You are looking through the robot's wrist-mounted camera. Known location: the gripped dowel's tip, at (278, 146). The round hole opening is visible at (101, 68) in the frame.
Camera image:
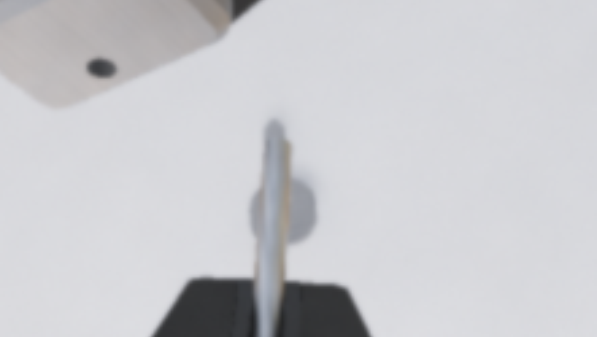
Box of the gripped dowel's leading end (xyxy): [263, 137, 292, 154]
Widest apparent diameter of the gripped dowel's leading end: 30 px
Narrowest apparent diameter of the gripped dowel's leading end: 16 px
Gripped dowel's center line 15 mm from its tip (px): (272, 237)
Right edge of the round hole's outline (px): (117, 69)
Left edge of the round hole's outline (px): (86, 67)
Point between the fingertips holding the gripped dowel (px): (268, 292)
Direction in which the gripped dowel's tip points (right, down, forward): [0.00, -0.85, 0.53]
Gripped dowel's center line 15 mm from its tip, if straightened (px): (281, 234)
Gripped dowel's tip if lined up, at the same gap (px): (93, 157)
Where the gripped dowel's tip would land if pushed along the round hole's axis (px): (274, 58)
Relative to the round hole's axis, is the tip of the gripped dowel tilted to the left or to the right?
Right
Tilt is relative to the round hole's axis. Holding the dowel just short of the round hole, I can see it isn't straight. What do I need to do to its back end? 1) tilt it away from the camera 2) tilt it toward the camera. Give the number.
2
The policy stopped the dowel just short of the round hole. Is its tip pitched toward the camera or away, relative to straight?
Its tip is pitched toward the camera.
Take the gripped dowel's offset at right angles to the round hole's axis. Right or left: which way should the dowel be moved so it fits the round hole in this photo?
left
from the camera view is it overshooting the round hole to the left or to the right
to the right
